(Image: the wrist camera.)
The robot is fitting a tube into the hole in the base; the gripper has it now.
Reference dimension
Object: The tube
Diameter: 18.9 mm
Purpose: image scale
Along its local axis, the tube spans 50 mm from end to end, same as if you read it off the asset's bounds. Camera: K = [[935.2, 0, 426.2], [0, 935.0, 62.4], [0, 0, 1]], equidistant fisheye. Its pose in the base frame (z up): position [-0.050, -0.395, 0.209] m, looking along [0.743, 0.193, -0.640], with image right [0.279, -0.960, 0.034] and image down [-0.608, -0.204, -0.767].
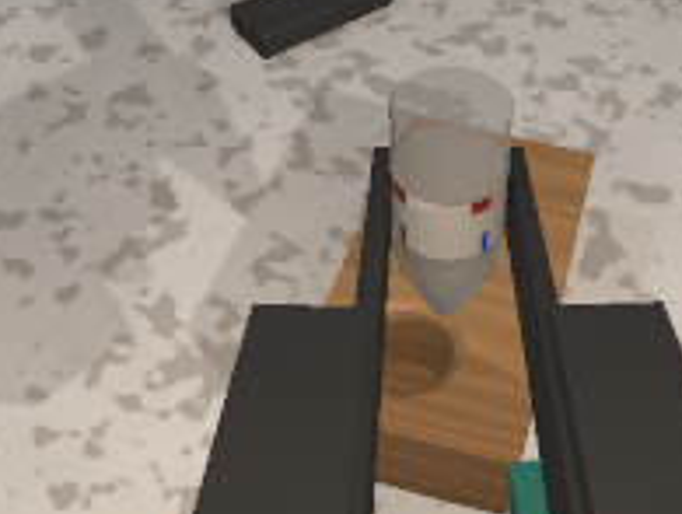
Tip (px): (446,308)
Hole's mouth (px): (404,345)
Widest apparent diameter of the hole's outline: 99 px
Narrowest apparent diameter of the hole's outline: 82 px
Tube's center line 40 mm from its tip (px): (449,152)
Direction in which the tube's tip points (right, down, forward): [0.00, 0.80, 0.60]
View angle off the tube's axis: 38 deg
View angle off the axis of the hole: 33 deg
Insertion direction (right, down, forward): [-0.03, 0.77, 0.64]
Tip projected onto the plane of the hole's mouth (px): (442,347)

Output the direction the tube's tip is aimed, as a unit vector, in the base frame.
[-0.04, -0.05, -1.00]

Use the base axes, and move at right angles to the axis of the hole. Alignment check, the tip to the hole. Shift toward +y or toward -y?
+y

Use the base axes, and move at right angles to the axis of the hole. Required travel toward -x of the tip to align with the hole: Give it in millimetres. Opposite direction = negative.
2.0

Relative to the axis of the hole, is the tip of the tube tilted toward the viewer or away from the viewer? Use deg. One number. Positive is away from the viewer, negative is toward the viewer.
-3

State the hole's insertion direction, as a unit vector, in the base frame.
[0.00, 0.00, -1.00]
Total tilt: 3 deg
